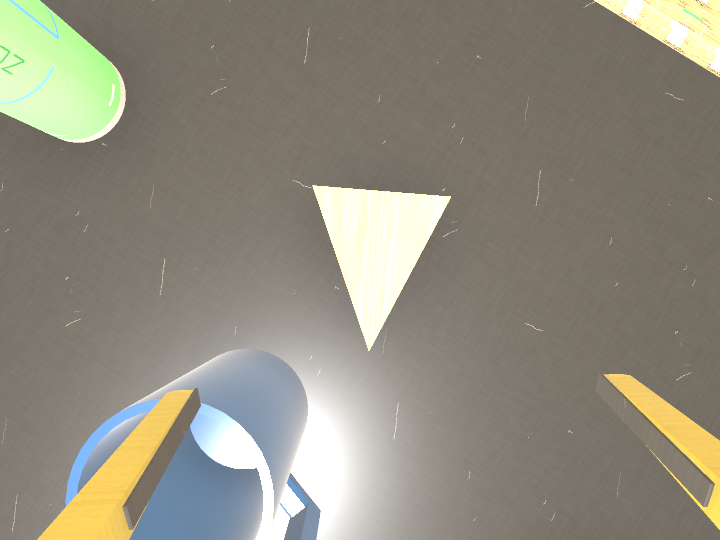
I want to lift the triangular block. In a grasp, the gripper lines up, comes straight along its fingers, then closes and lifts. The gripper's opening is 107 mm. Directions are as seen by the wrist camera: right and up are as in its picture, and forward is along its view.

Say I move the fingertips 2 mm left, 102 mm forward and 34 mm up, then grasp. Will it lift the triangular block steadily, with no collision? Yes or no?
Yes

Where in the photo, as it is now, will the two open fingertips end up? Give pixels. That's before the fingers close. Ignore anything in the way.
(272, 269) and (478, 262)

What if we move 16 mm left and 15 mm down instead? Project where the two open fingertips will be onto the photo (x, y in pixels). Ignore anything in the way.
(141, 454) and (538, 439)

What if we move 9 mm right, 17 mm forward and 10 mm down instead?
(251, 410) and (594, 397)

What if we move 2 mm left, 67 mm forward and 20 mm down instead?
(255, 395) and (502, 386)

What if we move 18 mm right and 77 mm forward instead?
(304, 344) and (537, 335)

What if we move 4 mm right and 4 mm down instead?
(214, 413) and (611, 398)

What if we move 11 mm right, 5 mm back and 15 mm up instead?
(235, 344) and (651, 328)
